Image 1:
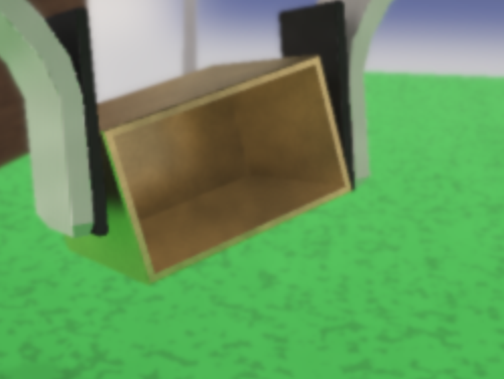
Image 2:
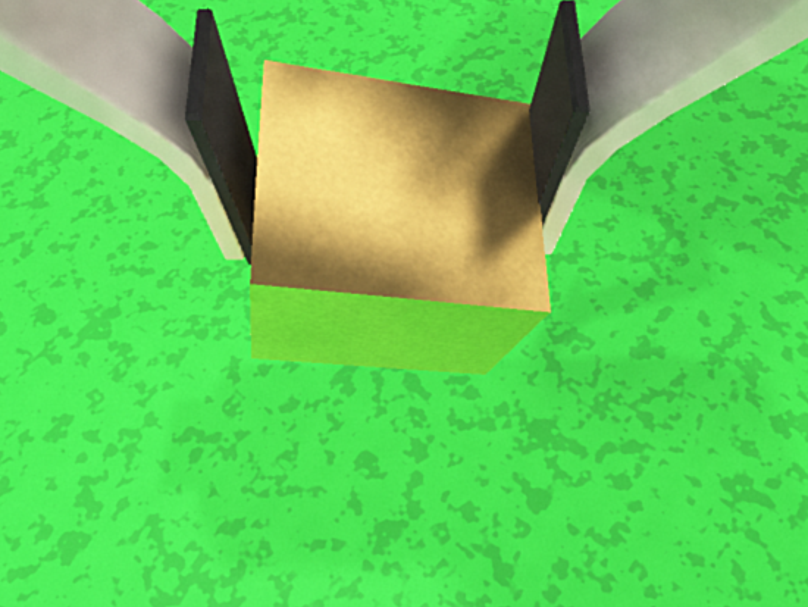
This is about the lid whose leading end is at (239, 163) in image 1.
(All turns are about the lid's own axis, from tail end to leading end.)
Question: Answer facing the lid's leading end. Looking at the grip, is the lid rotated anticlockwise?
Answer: Yes
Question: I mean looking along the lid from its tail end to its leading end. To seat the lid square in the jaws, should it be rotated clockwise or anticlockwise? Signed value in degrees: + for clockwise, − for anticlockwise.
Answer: -12.5
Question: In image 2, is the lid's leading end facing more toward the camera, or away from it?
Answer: Away
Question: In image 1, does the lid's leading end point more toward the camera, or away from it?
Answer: Toward
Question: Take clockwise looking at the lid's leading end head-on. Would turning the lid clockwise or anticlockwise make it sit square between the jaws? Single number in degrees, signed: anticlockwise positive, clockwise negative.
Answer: -12.5
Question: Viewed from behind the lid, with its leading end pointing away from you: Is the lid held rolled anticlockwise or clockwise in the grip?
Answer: Clockwise
